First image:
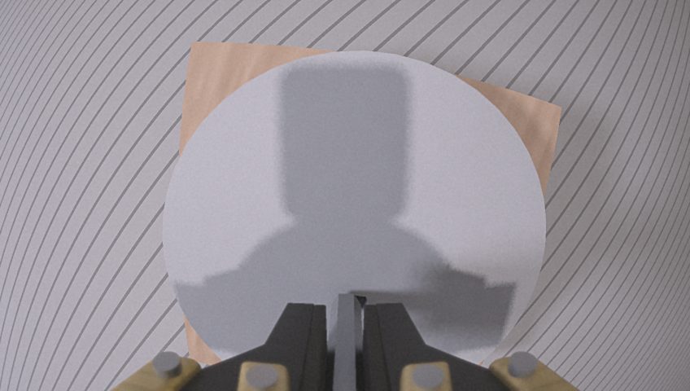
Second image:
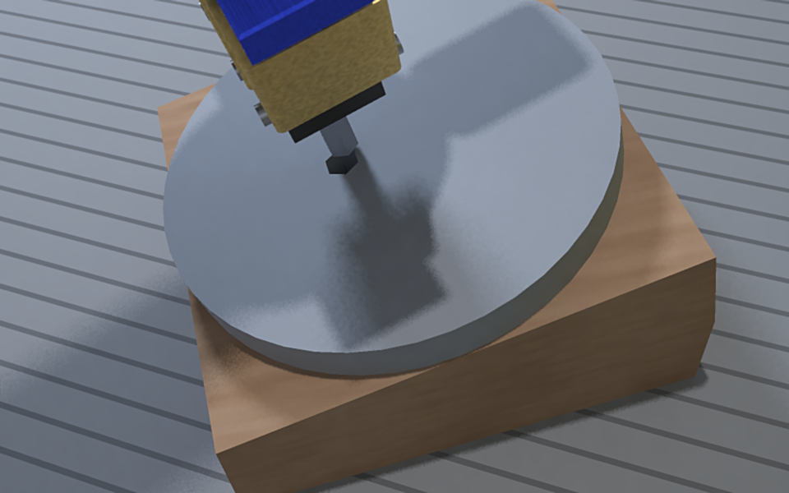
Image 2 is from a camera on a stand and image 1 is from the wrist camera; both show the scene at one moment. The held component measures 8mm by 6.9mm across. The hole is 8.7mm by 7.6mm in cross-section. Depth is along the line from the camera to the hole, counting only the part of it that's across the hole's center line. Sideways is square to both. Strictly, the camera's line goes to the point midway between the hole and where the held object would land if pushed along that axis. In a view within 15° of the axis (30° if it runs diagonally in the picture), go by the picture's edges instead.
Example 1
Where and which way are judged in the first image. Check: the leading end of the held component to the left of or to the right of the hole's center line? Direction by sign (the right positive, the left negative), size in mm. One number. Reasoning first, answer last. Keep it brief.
Leading end at x=346, y=303, hole at x=355, y=306
Gap along the axis ≈ 1.7 mm
Pushed straight in, it lands at x=346, y=300
Its miss has a component of 9.3 px to the left
Scale that way ≈ 3.58 px/mm
Offset = 9.3 / 3.58 = 2.6 mm
So: -2.6
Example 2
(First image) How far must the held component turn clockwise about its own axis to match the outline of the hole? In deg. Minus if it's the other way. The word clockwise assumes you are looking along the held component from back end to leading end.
9
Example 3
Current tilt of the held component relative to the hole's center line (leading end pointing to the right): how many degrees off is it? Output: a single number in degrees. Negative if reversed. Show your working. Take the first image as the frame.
Leading end at x=346, y=303
30 mm back along its center line: x=344, y=384
If it were straight, that would be at x=346, y=384
The difference has a component of 1.9 px to the left
At about 5.16 px/mm, that's 1.9 / 5.16 = 0.4 mm
Its back end leans asin(0.4 / 30) = 1° that way, so its leading end points to the right
So: 1
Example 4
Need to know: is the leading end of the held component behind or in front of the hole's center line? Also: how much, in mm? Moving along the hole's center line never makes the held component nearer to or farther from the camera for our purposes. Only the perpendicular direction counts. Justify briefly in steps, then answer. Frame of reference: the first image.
The first image: leading end at x=346, y=303, hole at x=355, y=306
The second image: leading end at x=343, y=146, hole at x=341, y=161
Let g be the gap along the axis, d the offset away from the first image's camera, and s the offset to the right in the first image
s ≈ -2.6 mm
In the first image it looks -1.1 mm out along the axis: 0.56 g + 0.83 d + 0.02 s = -1.1
In the second image it looks 3.1 mm out along the axis: 0.69 g - 0.06 d - 0.72 s = 3.1
Solving: g = 1.6 mm, d = -2.3 mm
So: In front, 2.3 mm
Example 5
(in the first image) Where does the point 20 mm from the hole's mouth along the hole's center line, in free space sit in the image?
x=358, y=354
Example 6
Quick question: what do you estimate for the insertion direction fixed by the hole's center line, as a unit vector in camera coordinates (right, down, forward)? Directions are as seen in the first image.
[0.00, -0.24, 0.97]
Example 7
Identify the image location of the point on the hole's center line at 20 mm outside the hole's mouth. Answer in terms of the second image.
x=314, y=106
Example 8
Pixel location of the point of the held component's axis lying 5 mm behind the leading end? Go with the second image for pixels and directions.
x=337, y=132
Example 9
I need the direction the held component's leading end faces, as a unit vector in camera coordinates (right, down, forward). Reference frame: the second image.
[0.27, 0.56, 0.78]
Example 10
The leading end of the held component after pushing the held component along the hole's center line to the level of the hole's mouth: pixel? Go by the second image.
x=345, y=150
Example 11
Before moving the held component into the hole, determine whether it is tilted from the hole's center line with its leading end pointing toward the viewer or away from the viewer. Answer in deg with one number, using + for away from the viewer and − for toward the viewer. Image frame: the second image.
-1
